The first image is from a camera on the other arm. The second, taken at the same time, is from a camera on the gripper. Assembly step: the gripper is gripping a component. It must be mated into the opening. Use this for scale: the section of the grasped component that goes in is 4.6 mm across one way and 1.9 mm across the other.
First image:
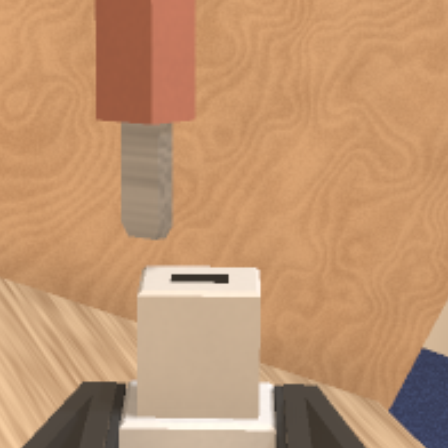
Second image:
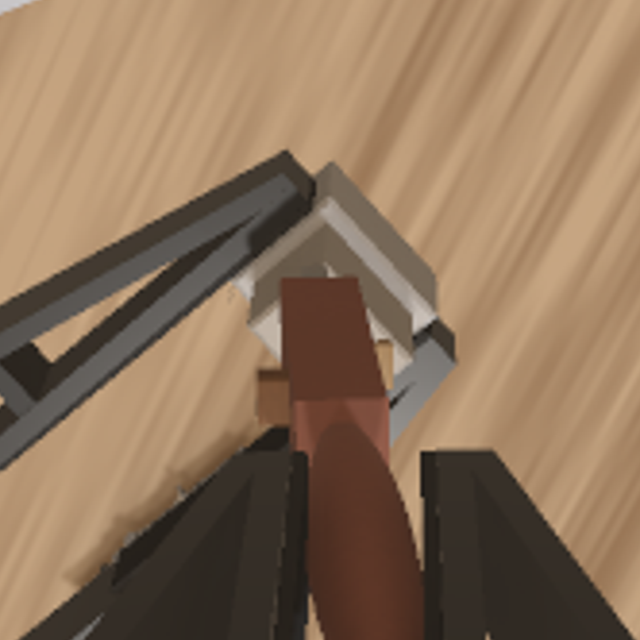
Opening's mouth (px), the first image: [200, 278]
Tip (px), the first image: [147, 237]
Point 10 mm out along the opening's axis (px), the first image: [200, 169]
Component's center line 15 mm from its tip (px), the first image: [145, 72]
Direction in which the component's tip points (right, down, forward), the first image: [0.00, 0.99, 0.11]
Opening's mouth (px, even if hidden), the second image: [330, 344]
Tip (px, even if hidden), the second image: [313, 290]
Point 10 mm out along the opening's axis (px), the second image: [327, 387]
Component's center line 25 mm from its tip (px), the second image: [328, 372]
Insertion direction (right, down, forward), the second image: [0.02, -0.21, 0.98]
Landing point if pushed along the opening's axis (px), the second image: [314, 278]
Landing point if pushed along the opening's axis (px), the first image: [147, 269]
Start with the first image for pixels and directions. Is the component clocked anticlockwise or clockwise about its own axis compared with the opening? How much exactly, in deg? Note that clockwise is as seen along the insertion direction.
Clockwise, 40°
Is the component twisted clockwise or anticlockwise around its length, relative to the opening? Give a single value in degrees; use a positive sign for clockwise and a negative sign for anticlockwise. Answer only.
40
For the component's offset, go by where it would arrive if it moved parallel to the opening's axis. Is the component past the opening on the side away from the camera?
Yes
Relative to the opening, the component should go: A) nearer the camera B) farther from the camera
A
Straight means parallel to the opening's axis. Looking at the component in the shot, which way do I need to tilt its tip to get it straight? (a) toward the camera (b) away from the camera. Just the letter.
b
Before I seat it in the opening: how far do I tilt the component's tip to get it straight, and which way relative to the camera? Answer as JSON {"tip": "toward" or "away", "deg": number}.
{"tip": "away", "deg": 6}
